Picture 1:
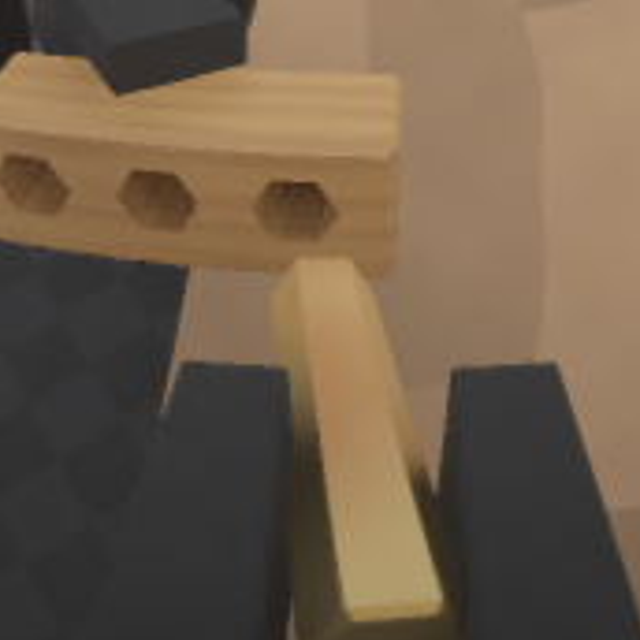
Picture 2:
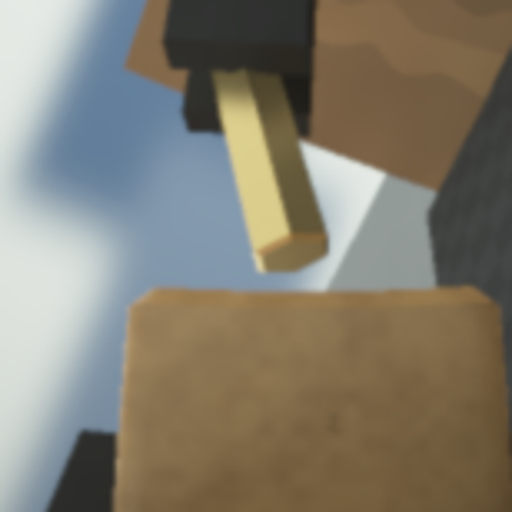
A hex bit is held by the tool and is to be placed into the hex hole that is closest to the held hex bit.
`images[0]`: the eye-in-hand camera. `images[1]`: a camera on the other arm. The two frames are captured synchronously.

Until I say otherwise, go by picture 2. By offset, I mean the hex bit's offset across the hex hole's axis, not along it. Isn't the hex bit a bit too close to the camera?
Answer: No
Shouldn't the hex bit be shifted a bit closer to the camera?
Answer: Yes
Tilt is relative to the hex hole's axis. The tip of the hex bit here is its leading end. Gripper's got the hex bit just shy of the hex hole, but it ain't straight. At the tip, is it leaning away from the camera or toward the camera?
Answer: Toward
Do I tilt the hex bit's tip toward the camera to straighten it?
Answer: No.
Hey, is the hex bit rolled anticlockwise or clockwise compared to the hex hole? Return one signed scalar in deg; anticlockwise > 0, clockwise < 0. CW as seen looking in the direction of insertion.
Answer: -2
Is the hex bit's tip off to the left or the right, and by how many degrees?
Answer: The right, 14°
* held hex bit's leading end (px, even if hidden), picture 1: (321, 293)
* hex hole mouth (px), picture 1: (294, 212)
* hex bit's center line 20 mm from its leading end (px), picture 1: (344, 418)
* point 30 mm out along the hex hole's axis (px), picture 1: (249, 428)
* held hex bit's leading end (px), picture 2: (293, 257)
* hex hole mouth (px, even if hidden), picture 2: (304, 379)
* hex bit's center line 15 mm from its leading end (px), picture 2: (263, 147)
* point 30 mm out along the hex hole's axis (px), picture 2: (305, 107)
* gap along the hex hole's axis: 13.9 mm
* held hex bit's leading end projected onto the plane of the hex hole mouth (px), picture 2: (292, 384)
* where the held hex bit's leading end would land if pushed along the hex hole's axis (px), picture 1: (334, 205)
